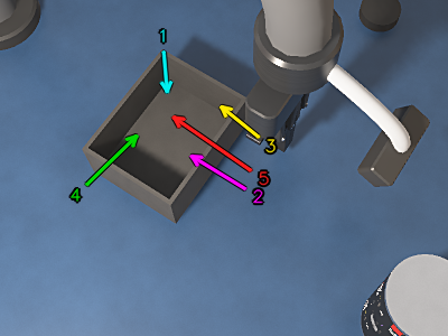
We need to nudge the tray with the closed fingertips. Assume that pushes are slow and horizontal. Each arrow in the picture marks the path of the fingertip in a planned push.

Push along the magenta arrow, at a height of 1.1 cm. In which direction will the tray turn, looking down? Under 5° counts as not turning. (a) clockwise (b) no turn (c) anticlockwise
b
